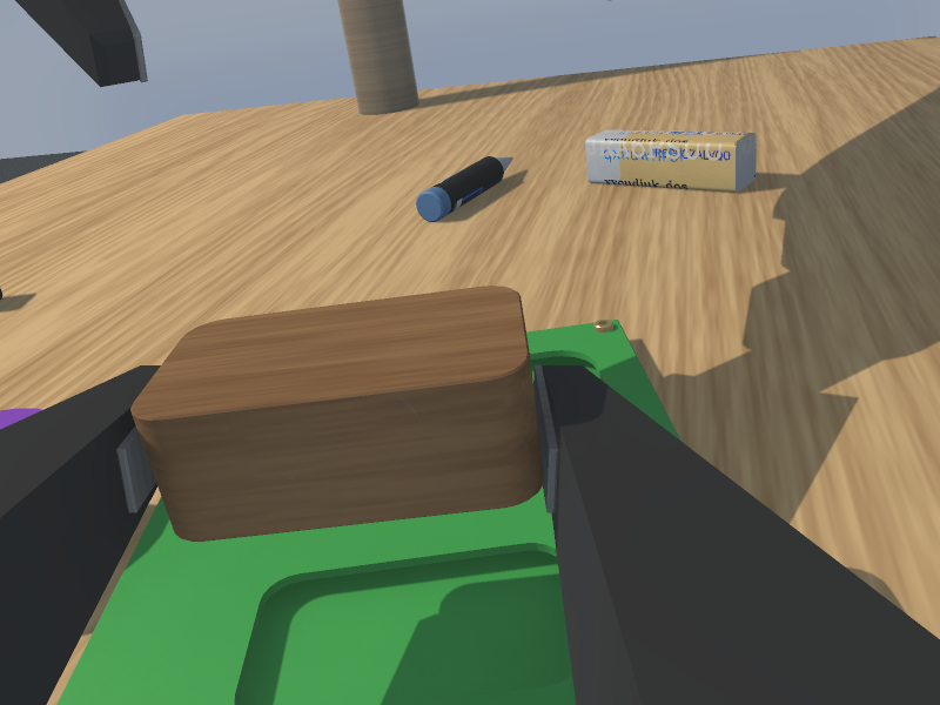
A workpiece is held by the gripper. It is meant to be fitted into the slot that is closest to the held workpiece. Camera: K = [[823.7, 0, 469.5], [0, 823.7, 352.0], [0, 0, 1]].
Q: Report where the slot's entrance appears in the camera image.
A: (409, 623)
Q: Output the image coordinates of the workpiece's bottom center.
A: (365, 461)
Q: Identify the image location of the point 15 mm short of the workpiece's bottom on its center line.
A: (347, 383)
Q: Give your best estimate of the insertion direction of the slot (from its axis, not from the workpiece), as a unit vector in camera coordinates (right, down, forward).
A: [0.13, 0.89, 0.43]
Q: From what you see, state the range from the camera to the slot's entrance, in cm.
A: 15.7 cm
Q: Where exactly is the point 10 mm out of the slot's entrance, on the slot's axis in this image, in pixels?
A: (400, 580)
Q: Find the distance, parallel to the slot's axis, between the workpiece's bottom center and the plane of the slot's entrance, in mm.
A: 32.6 mm
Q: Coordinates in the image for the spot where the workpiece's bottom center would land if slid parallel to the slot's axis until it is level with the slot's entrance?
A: (398, 607)
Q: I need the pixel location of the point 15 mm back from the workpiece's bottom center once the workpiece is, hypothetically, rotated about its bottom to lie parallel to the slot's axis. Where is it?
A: (347, 383)
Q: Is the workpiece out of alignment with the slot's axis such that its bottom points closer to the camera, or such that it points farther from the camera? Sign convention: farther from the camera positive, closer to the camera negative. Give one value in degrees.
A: 0
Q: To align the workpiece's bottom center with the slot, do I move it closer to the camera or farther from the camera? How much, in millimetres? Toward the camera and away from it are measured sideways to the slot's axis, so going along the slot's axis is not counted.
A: 4.8 mm closer
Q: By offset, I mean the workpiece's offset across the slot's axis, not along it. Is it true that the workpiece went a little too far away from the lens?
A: Yes
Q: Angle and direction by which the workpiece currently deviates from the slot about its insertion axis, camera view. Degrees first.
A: 2° clockwise
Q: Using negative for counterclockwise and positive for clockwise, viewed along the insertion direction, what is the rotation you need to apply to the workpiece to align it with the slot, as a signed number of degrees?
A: -2°
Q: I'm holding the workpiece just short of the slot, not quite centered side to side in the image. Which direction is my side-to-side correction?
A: Rightward.
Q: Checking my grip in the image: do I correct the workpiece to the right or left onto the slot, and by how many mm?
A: Right, 1.4 mm
